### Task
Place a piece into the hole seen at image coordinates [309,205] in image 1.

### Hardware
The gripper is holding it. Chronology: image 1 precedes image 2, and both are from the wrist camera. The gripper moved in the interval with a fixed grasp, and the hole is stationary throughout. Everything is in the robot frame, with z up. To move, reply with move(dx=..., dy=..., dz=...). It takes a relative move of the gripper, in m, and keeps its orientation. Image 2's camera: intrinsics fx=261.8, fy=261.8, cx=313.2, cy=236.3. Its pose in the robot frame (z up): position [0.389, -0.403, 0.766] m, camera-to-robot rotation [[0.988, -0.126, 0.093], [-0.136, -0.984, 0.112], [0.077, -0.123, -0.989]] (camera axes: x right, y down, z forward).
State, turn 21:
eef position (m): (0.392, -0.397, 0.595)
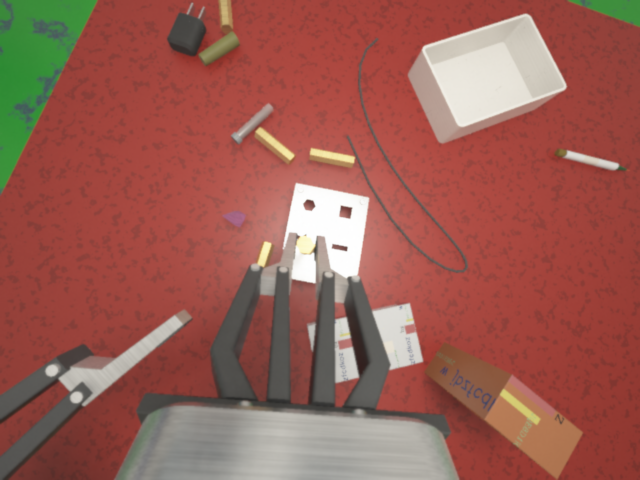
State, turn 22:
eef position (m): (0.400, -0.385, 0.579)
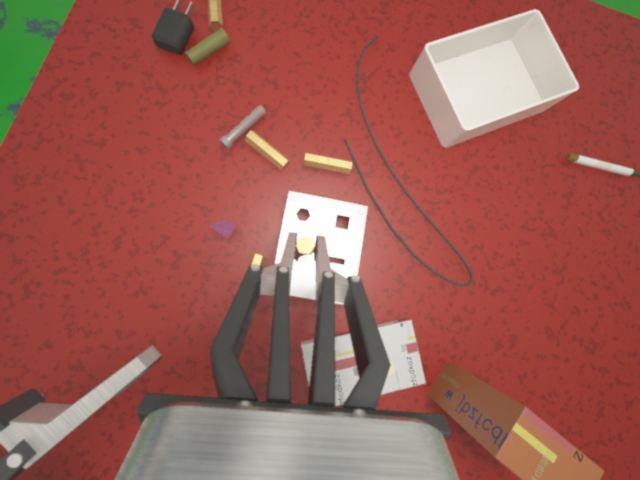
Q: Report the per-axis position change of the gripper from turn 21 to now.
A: (0.008, 0.012, -0.016)
